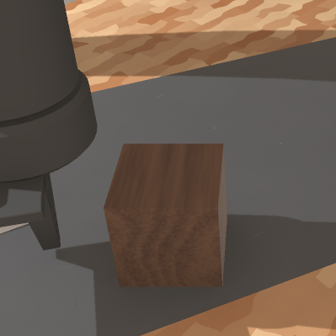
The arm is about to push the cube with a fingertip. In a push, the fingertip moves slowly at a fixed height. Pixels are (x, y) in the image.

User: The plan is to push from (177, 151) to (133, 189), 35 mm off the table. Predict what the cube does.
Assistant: It slides, and turns counterclockwise by about 30° (seen from above).
